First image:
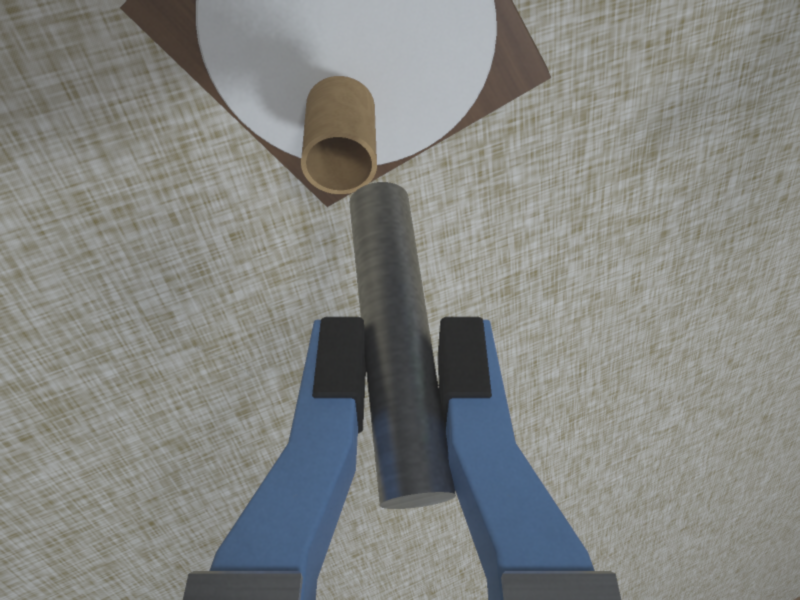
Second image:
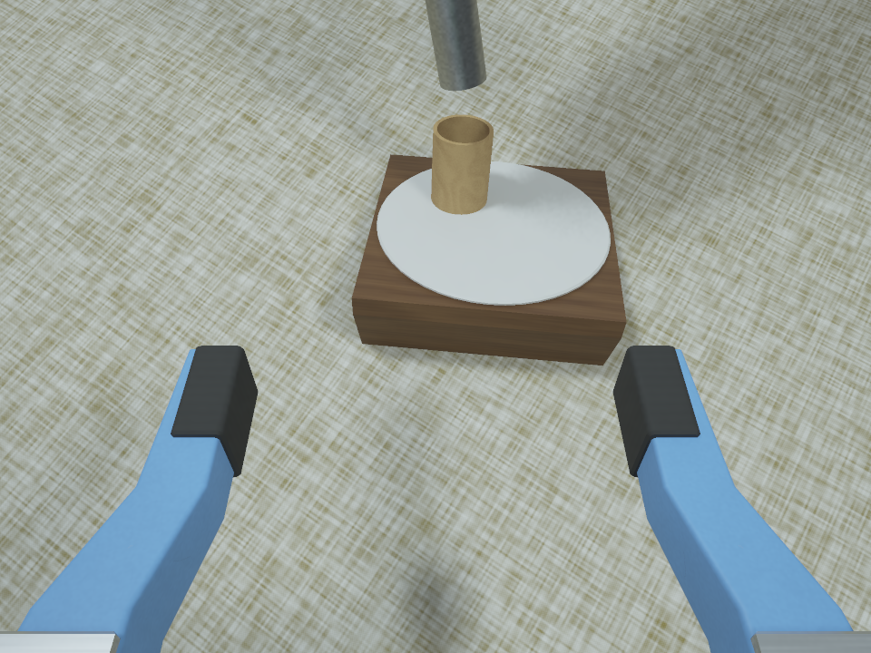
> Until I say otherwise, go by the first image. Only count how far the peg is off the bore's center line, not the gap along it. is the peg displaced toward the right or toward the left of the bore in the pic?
toward the right

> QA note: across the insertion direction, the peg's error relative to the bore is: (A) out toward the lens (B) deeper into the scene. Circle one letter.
A

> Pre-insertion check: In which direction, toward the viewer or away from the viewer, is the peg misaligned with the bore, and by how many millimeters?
Toward the viewer, 7.0 mm

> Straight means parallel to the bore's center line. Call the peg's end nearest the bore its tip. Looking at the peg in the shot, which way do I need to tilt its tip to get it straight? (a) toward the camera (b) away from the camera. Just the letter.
b

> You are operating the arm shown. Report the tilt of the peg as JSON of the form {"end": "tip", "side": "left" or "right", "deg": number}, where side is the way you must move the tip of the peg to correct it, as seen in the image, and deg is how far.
{"end": "tip", "side": "right", "deg": 4.7}
